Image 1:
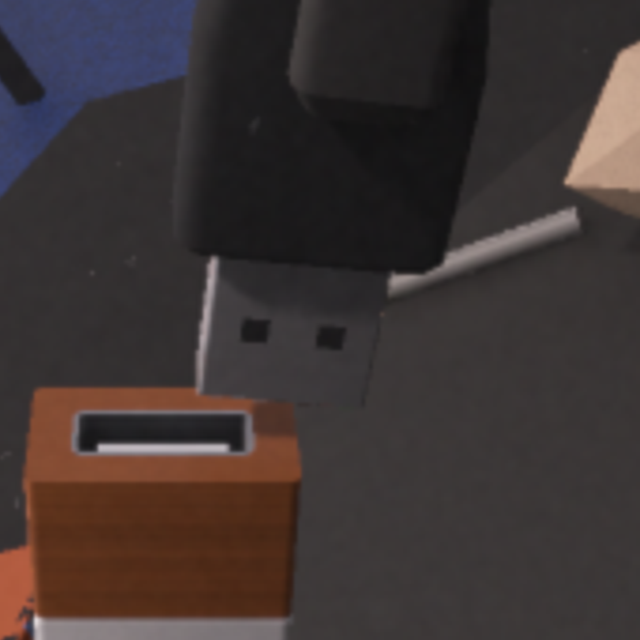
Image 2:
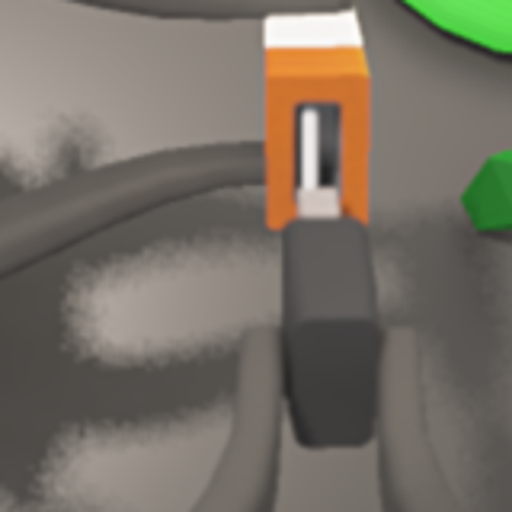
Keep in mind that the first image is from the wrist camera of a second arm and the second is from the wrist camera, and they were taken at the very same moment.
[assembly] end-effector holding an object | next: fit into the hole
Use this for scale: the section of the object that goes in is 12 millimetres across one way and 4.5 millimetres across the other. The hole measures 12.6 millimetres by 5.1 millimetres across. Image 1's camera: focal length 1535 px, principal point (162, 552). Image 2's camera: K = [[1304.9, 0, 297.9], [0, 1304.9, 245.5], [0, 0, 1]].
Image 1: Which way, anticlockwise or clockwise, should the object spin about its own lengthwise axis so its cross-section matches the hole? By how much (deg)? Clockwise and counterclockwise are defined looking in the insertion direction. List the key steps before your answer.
Across its leading end, its midline runs from (196, 380) to (360, 394)
Matched to the hole, that would run from (196, 380) to (360, 394)
So it's rolled about 0°
Answer: 0°
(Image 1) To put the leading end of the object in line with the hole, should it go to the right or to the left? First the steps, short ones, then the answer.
Leading end at (278, 387), hole at (162, 432)
Gap along the axis ≈ 4.1 mm
Pushed straight in, it lands at (276, 434)
Its miss has a component of 113.5 px to the right
Scale that way ≈ 13.46 px/mm
Offset = 113.5 / 13.46 = 8.4 mm
Answer: left
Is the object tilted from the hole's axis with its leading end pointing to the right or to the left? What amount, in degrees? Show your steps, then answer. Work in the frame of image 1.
Leading end at (278, 387)
10 mm back along its center line: (300, 263)
If it were straight, that would be at (285, 264)
The difference has a component of 14.4 px to the right
At about 14.61 px/mm, that's 14.4 / 14.61 = 1.0 mm
Its tail end leans asin(1.0 / 10) = 6° that way, so its leading end points to the left
Answer: 6° left
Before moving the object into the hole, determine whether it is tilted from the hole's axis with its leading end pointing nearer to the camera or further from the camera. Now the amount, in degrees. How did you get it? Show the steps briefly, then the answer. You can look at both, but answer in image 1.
If it were straight, the object would be seen about 57° from end-on
It's seen about 59° from end-on
Its tail end leans 59 - 57 = 2° further from the camera, so its leading end points nearer to the camera
Answer: 2° nearer
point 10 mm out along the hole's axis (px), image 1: (162, 315)
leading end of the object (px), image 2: (316, 231)
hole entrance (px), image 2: (317, 153)
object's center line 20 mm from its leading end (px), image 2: (327, 323)
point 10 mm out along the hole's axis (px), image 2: (320, 184)
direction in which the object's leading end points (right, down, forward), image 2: [-0.05, -0.50, 0.86]
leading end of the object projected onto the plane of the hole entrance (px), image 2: (315, 217)
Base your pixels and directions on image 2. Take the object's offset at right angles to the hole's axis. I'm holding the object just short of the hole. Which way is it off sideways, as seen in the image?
Left.
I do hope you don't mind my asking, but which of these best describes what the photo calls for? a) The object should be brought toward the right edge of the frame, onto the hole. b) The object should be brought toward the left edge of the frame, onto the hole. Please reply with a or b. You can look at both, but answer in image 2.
a
